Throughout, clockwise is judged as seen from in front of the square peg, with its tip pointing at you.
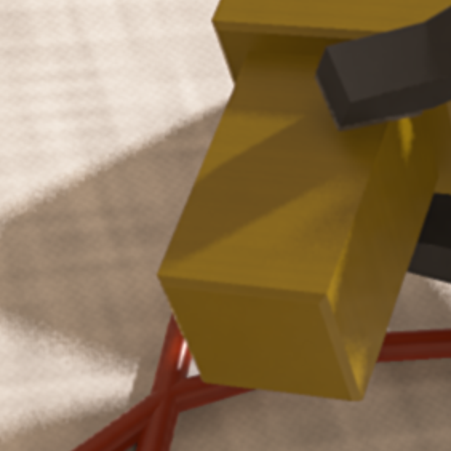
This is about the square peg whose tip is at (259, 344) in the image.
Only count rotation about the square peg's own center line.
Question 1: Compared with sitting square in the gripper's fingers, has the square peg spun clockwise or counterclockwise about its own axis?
Counterclockwise

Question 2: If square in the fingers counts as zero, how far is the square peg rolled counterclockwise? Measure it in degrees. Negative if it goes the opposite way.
27
